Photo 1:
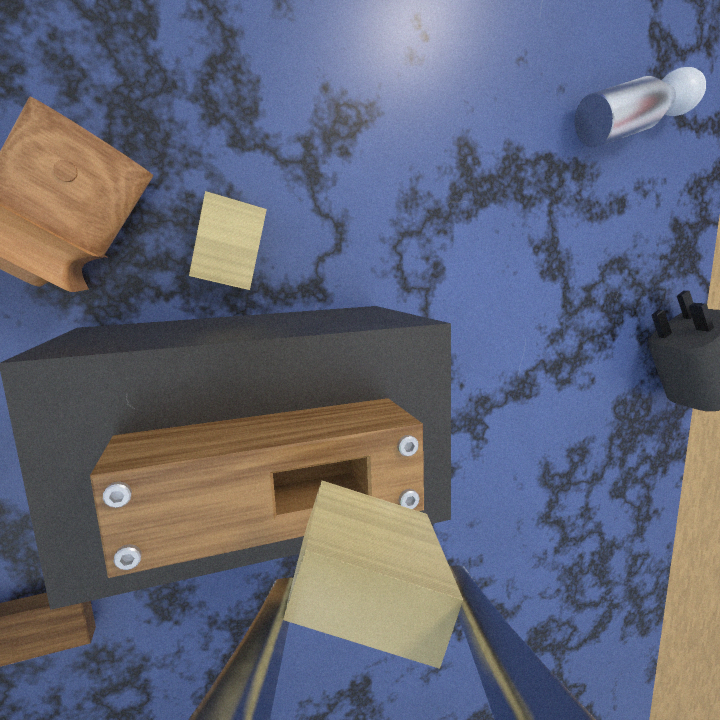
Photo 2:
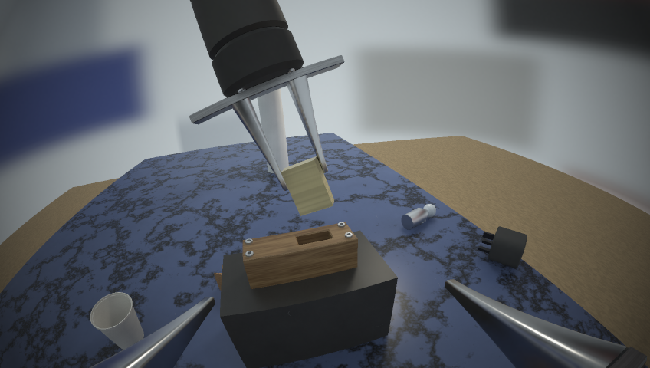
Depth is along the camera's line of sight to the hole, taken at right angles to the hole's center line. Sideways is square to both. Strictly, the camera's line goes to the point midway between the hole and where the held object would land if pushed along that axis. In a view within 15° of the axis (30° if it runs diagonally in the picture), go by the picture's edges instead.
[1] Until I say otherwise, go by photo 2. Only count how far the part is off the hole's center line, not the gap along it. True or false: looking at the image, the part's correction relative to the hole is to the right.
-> False

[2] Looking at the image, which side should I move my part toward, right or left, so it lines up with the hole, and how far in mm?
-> Left, 5 mm

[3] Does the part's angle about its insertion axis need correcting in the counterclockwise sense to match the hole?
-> Yes.

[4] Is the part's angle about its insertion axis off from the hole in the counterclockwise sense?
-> No.

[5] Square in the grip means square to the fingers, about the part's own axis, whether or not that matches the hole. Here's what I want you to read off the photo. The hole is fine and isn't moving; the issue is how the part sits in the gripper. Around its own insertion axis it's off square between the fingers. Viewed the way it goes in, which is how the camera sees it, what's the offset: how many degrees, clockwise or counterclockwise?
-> 22 degrees clockwise

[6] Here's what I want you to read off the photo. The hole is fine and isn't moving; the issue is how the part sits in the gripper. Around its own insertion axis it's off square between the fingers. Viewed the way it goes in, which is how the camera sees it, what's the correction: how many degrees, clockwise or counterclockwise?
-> 22 degrees counterclockwise

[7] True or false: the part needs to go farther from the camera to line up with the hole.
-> False

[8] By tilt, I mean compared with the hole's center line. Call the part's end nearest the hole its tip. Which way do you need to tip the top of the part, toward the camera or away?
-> toward

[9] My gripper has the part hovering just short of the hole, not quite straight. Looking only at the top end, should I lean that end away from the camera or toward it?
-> Toward the camera.

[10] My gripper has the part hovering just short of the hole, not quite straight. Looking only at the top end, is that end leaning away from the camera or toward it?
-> Away from the camera.

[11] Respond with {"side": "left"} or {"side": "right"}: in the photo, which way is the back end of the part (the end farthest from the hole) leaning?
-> {"side": "left"}
